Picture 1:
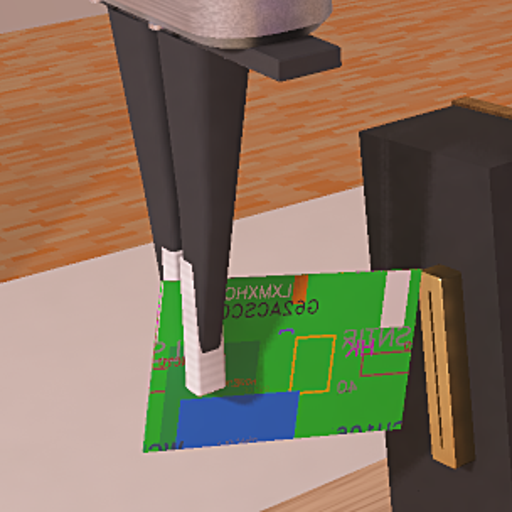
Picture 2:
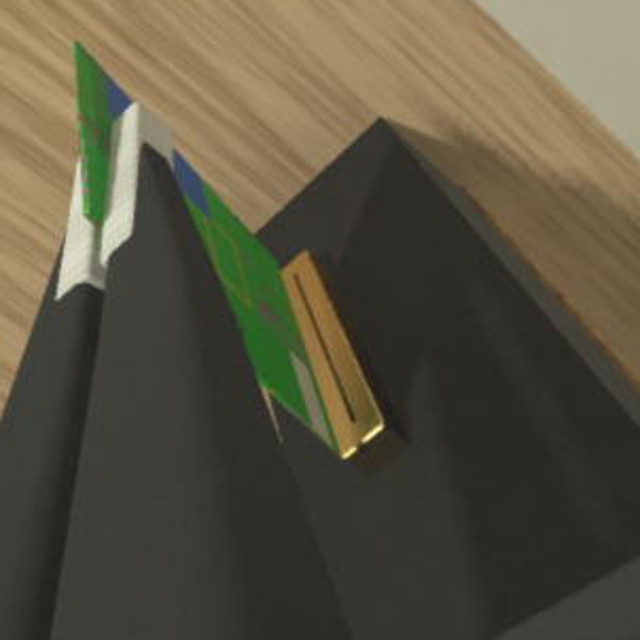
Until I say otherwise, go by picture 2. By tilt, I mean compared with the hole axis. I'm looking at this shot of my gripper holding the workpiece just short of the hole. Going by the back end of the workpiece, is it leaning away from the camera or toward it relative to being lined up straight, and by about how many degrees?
Toward the camera, 14°

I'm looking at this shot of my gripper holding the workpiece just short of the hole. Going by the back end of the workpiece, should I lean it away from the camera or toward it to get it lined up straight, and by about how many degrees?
Away from the camera, 14°

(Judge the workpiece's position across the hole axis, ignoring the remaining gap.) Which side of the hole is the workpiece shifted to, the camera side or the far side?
The camera side, 10 mm.

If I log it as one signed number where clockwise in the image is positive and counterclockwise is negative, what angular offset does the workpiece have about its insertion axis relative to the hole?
6°

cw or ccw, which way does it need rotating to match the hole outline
ccw

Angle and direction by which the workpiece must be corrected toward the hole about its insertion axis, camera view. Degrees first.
6° counterclockwise

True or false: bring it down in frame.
False

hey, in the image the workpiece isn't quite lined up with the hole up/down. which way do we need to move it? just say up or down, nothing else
up

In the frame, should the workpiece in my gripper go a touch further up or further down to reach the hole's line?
up
